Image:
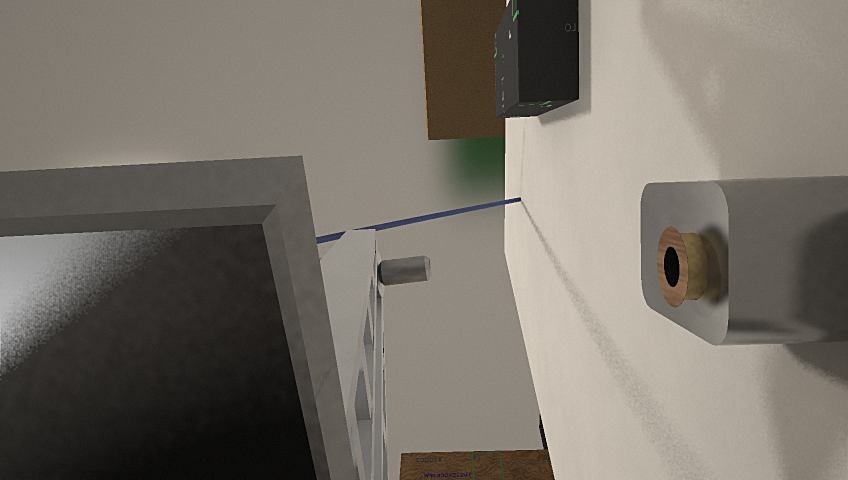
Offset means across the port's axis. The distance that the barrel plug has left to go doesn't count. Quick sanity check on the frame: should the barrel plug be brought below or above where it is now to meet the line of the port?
Below

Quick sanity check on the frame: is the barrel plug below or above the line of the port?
Above

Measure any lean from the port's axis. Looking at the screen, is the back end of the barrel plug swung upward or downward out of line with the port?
downward

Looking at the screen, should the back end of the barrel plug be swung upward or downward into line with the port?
upward

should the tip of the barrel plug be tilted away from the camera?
yes

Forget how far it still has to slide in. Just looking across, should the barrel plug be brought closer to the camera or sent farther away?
closer

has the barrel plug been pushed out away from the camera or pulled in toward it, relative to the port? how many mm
pushed out away from the camera, 35.5 mm

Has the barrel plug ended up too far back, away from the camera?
Yes
